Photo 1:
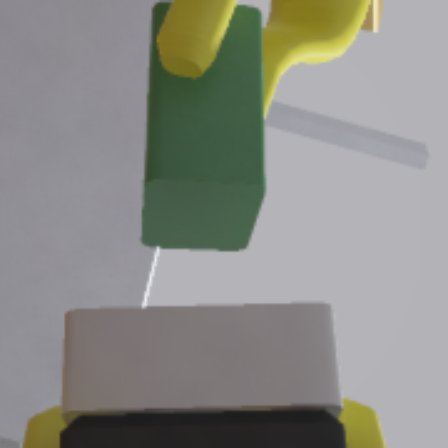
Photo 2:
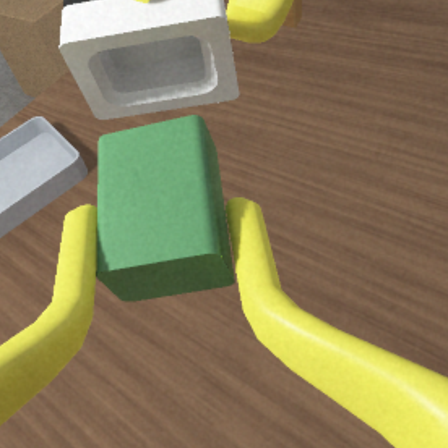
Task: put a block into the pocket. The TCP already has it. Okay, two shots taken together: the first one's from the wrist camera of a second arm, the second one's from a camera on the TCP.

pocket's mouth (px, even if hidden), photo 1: (200, 355)
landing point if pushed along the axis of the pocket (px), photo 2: (155, 72)
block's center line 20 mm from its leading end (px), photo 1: (201, 77)
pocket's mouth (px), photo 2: (154, 73)
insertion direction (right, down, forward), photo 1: [0.02, 0.90, -0.43]
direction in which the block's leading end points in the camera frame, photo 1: [-0.01, 0.91, -0.42]
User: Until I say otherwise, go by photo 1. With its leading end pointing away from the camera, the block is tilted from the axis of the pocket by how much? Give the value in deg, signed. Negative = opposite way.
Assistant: 1
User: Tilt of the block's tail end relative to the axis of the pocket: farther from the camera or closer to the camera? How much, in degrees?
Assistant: closer, 1°
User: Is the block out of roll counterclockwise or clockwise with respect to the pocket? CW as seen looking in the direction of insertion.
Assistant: counterclockwise
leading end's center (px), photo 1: (199, 218)
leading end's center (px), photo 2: (158, 145)
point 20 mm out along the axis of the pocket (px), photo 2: (159, 162)
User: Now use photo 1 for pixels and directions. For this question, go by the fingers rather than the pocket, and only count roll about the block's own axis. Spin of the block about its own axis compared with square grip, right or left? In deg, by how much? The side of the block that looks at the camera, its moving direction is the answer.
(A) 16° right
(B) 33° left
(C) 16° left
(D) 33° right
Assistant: A
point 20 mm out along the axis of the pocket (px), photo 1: (196, 195)
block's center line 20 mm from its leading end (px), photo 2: (165, 252)
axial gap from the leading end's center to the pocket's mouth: 16.8 mm
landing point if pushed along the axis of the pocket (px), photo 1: (203, 355)
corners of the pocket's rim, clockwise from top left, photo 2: (95, 58), (198, 41), (209, 87), (115, 102)
